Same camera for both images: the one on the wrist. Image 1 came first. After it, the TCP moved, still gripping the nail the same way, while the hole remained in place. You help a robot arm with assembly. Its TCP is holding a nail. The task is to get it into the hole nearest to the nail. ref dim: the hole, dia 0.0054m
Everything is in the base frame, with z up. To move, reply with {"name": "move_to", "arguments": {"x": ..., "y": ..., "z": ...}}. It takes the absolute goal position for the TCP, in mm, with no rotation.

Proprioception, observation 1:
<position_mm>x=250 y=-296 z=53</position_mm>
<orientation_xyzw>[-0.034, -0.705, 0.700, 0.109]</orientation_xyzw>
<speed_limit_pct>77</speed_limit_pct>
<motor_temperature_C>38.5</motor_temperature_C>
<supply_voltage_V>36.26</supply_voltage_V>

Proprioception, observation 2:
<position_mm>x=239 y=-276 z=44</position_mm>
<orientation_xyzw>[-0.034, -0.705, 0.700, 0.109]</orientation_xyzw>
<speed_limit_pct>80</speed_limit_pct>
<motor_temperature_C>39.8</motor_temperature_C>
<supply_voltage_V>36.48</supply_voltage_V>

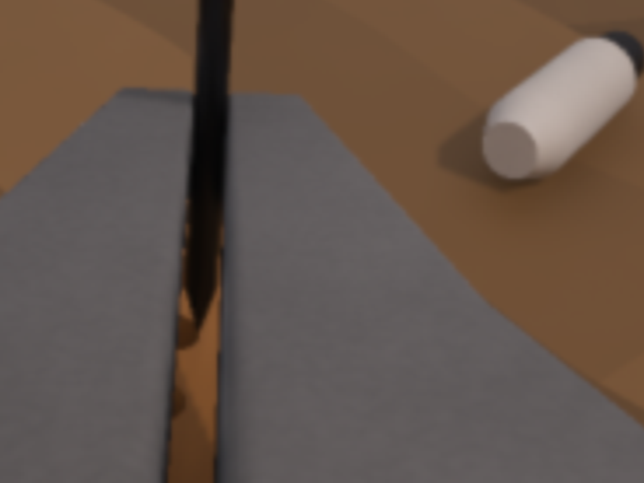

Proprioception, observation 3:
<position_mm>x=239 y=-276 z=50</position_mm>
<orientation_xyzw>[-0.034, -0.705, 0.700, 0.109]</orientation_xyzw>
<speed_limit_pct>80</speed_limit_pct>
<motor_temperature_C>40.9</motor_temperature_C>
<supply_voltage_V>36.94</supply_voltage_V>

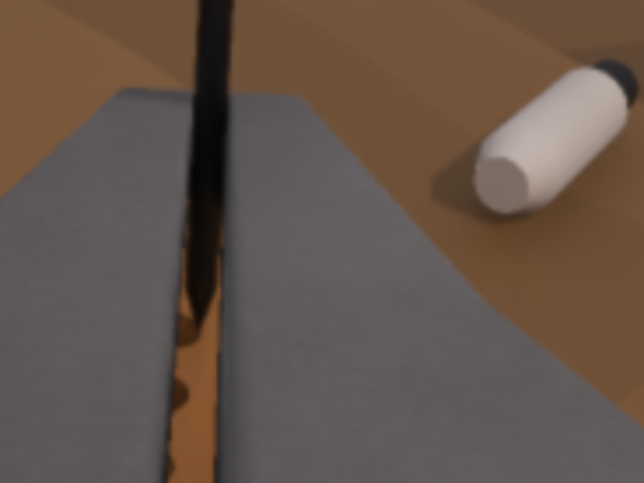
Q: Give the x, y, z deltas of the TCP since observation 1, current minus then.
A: x=-11 y=20 z=-3

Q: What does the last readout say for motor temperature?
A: 40.9 C
